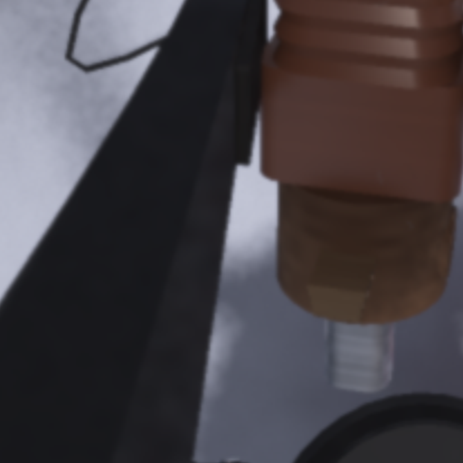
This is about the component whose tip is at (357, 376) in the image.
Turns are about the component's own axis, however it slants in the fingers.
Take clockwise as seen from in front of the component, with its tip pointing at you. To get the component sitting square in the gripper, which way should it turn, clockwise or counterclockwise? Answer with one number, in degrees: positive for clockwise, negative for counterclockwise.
11

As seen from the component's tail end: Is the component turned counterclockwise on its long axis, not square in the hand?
no
